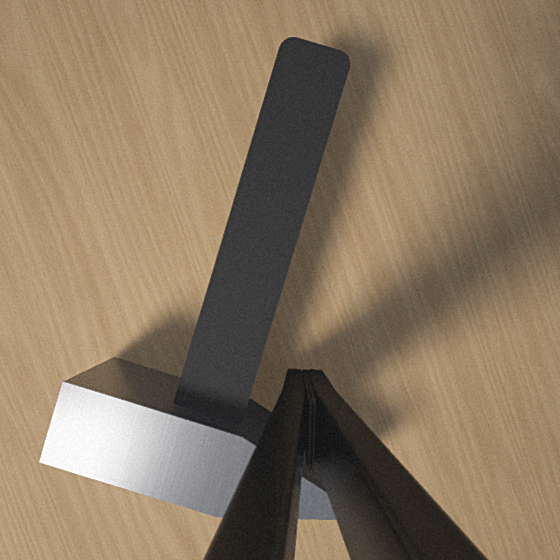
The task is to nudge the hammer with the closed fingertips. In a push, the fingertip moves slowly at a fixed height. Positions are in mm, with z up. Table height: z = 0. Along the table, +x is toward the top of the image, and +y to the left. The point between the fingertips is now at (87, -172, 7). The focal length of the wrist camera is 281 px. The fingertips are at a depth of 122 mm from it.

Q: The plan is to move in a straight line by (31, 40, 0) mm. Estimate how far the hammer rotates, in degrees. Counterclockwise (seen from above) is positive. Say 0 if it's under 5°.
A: 36

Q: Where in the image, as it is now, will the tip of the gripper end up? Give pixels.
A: (212, 324)

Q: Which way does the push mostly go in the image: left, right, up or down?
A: left

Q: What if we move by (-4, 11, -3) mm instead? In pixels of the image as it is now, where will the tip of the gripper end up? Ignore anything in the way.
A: (278, 399)

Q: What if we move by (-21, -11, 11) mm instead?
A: (335, 460)
